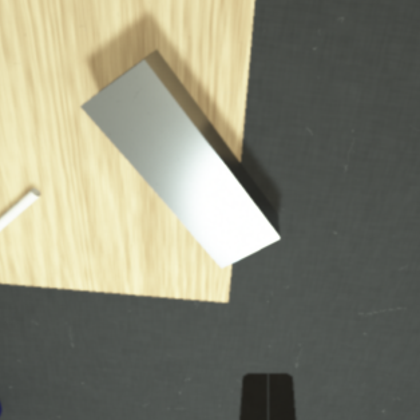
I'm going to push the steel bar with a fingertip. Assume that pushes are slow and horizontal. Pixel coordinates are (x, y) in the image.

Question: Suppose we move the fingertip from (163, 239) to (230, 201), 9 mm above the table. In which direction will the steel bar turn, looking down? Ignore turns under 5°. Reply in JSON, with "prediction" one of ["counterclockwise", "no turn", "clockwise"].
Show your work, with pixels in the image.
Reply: In the image, it goes mostly right.
The center of mass is at (191, 167).
The push's line passes below the center of mass.
Pushing right, below the center of mass, turns it counterclockwise.
Answer: {"prediction": "counterclockwise"}
